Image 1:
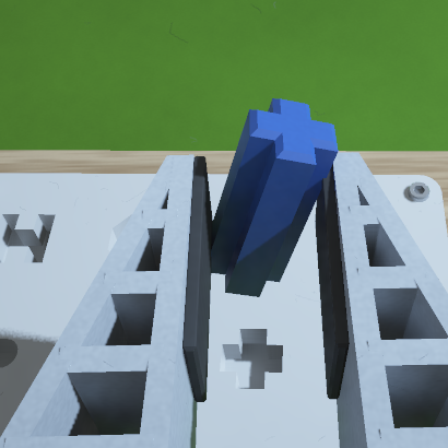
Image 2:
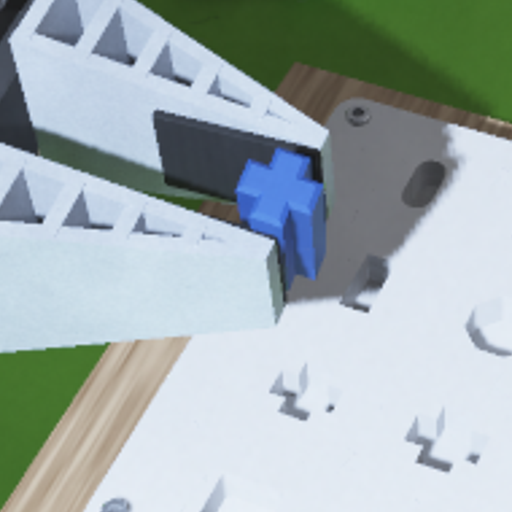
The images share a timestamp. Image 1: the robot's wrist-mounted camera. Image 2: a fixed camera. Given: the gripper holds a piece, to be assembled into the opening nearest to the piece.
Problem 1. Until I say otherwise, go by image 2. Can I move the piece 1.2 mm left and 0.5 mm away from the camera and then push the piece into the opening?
Not yet. That move goes the wrong way. Swing the piece's upper end 20° away from the camera, pivoting on its bottom. Turn it 4° clockwise, as seen from its upper end. Shift the piece 1.2 mm right and 0.5 mm away from the camera. Then slide it straight in.
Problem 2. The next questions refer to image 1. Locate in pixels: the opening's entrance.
(251, 358)
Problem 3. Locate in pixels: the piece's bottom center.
(240, 266)
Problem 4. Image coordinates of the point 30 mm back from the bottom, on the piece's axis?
(292, 132)
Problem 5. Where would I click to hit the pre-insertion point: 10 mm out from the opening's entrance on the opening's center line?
(248, 337)
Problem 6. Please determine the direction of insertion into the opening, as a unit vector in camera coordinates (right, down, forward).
[0.05, 0.65, 0.76]
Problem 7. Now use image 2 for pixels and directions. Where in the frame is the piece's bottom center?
(286, 255)
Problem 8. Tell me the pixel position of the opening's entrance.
(306, 391)
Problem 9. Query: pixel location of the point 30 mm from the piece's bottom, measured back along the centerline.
(279, 188)
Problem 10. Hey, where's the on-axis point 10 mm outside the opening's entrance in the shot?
(303, 357)
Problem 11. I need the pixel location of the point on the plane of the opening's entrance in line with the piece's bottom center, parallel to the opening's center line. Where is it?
(299, 394)
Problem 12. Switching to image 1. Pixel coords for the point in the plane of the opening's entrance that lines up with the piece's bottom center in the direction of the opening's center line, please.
(256, 362)
